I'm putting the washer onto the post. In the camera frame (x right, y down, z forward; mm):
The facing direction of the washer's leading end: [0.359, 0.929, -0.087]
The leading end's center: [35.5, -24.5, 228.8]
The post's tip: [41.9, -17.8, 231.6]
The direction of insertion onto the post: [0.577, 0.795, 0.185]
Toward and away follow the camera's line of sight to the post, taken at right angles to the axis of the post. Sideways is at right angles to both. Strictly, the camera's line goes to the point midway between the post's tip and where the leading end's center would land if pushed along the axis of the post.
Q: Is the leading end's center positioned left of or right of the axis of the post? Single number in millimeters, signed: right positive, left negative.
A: -1.0
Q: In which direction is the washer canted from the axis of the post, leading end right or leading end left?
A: left
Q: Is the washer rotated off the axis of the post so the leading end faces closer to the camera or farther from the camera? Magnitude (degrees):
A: 18.3 degrees closer
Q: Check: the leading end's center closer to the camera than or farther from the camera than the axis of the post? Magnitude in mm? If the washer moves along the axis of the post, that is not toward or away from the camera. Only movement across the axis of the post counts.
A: 1.3 mm closer
